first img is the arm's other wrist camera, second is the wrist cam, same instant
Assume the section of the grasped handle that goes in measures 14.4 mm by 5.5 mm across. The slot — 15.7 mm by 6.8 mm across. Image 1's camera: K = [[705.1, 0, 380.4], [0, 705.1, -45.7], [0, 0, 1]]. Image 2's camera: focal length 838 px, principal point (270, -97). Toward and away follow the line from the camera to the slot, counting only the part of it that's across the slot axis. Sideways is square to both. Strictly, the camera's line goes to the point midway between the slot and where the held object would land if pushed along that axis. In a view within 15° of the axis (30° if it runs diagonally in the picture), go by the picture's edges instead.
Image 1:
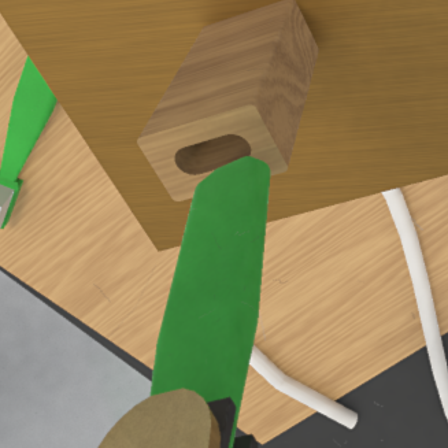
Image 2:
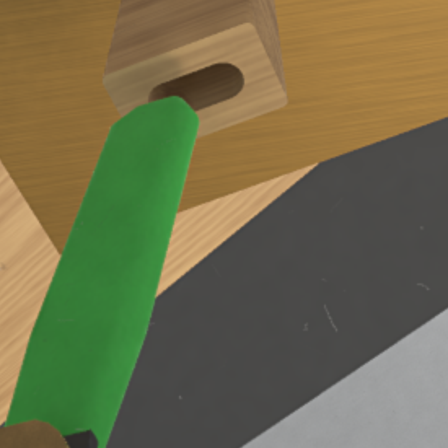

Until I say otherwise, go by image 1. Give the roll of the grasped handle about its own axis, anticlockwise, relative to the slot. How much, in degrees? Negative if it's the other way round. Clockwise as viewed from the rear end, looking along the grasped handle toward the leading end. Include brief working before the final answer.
Across its leading end, its midline runs from (213, 178) to (255, 160)
Matched to the slot, that would run from (213, 178) to (256, 160)
So it's rolled about 2° anticlockwise
So: +2

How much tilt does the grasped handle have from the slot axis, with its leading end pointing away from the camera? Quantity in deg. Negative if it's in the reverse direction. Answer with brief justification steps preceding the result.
Leading end at (234, 169)
30 mm back along its center line: (214, 290)
If it were straight, that would be at (184, 308)
The difference has a component of 23.2 px nearer to the camera
At about 4.86 px/mm, that's 23.2 / 4.86 = 4.8 mm
Its rear end leans asin(4.8 / 30) = 9° that way, so its leading end points further from the camera
So: +9

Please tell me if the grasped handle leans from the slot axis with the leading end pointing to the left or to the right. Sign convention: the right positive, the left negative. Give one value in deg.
-6

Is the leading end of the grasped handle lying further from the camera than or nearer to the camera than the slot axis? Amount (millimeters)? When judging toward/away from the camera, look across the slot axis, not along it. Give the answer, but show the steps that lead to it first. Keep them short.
Image 1: leading end at (234, 169), slot at (212, 154)
Image 2: leading end at (159, 109), slot at (196, 91)
Let g be the gap along the axis, d the offset away from image 1's camera, and s the offset to the right in image 1
s ≈ 4.9 mm
In image 1 it looks 1.0 mm out along the axis: 0.67 g + 0.74 d - 0.02 s = 1.0
In image 2 it looks 2.8 mm out along the axis: 0.55 g - 0.79 d - 0.26 s = 2.8
Solving: g = 4.1 mm, d = -2.3 mm
So: 2.3 mm nearer
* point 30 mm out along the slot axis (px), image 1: (158, 284)
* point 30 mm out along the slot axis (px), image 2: (189, 228)
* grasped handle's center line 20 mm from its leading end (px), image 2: (126, 212)
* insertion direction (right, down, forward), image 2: [-0.06, -0.36, 0.93]
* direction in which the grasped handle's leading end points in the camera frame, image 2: [0.10, -0.45, 0.89]
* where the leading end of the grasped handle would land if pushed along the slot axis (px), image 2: (161, 93)
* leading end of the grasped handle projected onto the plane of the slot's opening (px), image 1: (240, 154)
